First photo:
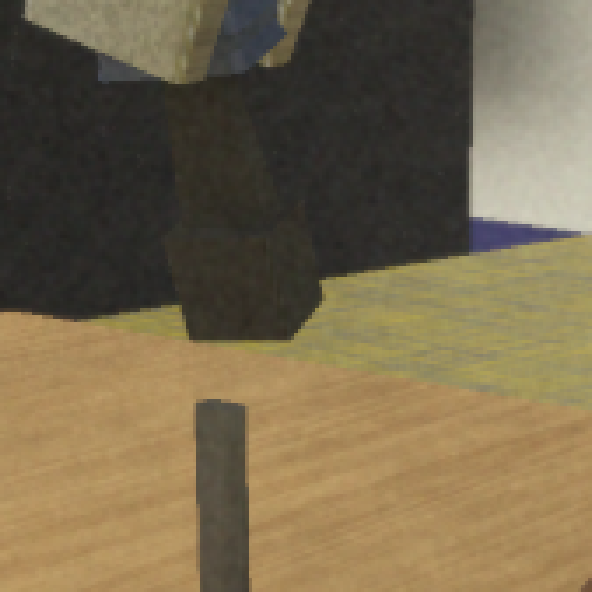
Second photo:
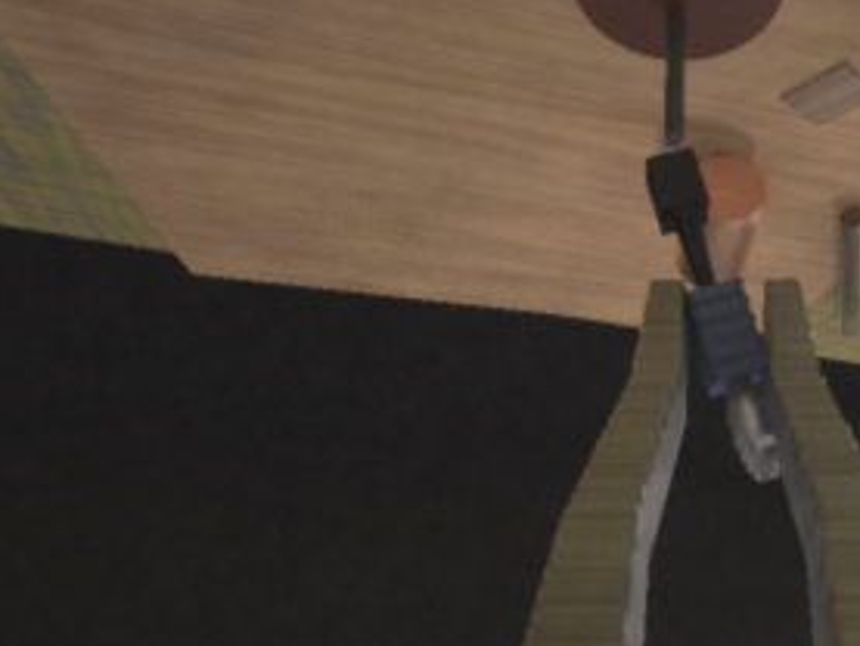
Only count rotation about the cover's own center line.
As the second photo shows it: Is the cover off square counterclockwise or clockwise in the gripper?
clockwise
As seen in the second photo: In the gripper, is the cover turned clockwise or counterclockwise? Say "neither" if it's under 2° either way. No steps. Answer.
clockwise
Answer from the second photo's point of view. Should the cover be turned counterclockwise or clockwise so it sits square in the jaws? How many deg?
counterclockwise, 5°
